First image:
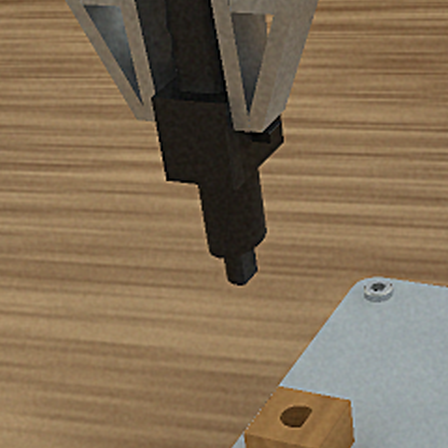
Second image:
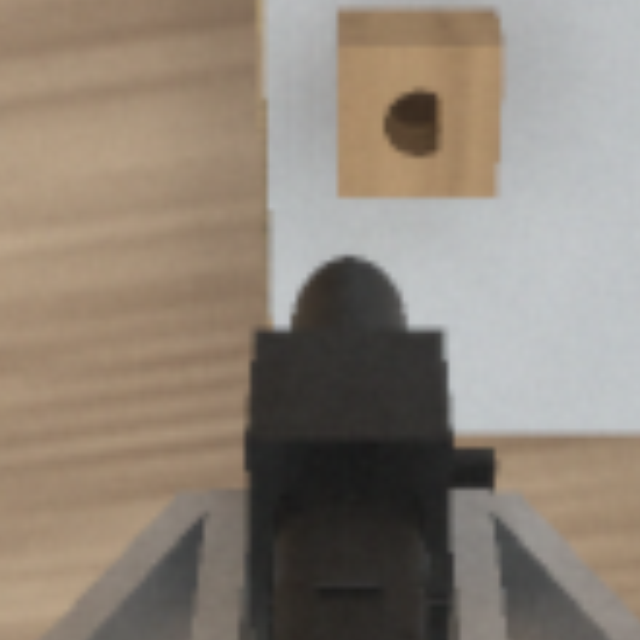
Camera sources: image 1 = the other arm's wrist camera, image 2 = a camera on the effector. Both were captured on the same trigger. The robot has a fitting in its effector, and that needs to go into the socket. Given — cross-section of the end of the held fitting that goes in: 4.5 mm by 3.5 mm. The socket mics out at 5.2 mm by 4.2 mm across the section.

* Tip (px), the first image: (243, 276)
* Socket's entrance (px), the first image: (297, 416)
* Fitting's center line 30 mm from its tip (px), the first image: (211, 63)
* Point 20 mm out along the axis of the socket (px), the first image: (282, 301)
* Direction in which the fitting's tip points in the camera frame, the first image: [0.12, 0.78, 0.62]
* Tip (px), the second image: (349, 287)
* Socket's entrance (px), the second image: (419, 124)
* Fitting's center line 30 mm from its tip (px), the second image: (349, 574)
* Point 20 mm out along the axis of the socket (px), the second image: (428, 248)
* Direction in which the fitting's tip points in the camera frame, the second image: [0.00, -0.55, 0.83]
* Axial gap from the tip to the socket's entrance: 0.0237 m
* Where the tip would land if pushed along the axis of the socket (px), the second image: (349, 135)
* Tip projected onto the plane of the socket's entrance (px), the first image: (263, 413)

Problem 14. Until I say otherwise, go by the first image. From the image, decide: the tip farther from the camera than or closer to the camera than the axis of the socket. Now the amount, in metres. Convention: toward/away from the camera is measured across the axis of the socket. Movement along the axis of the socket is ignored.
Farther, 0.0018 m

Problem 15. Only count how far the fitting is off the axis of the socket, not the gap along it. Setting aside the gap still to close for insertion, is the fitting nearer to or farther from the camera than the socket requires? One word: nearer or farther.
farther

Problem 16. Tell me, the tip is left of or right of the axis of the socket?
Left

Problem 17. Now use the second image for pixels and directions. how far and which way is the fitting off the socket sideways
5.2 mm left

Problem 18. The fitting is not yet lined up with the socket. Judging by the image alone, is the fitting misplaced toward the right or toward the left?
Toward the left

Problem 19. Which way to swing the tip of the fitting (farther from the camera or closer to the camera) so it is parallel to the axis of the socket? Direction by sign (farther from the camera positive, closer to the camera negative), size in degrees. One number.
0
